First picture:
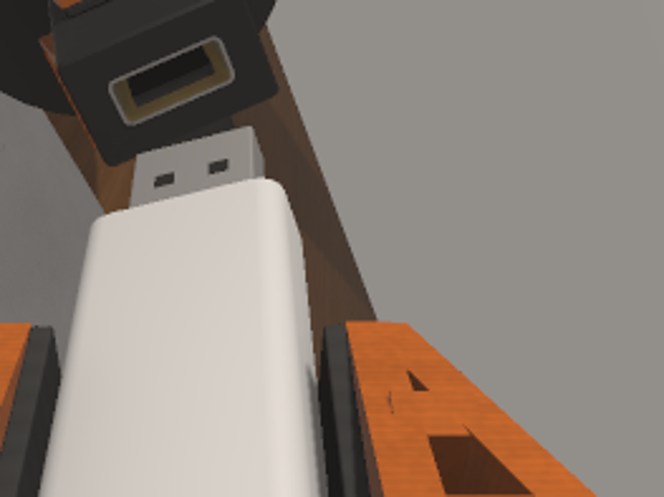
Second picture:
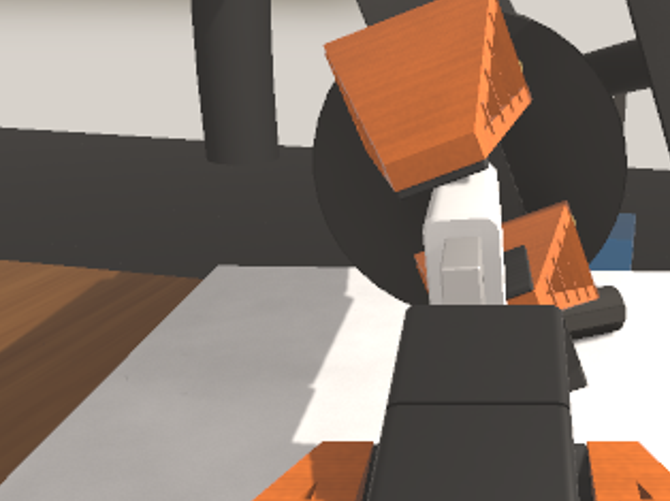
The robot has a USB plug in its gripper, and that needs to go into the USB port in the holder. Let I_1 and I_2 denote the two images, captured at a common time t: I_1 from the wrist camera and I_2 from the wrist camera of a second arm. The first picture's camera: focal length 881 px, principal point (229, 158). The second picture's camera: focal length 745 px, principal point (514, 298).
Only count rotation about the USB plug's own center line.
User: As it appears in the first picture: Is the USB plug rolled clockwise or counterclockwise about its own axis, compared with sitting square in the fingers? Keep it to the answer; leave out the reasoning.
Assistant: Counterclockwise

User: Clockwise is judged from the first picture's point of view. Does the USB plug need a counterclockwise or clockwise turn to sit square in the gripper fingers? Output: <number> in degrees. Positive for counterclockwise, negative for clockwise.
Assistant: -16.9

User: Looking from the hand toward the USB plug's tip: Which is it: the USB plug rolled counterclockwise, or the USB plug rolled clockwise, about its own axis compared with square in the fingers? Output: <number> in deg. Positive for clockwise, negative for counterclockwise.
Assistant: -16.9

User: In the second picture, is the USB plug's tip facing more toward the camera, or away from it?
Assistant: Toward

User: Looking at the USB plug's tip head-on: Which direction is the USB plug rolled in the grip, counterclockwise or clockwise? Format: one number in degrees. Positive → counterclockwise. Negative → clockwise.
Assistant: -16.9
